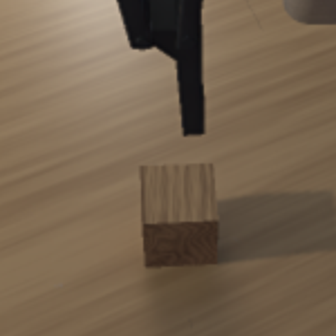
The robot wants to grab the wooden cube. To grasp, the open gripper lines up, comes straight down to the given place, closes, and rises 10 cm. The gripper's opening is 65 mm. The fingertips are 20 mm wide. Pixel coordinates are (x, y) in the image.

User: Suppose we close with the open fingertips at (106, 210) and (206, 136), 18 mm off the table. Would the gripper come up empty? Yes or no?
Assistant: Yes
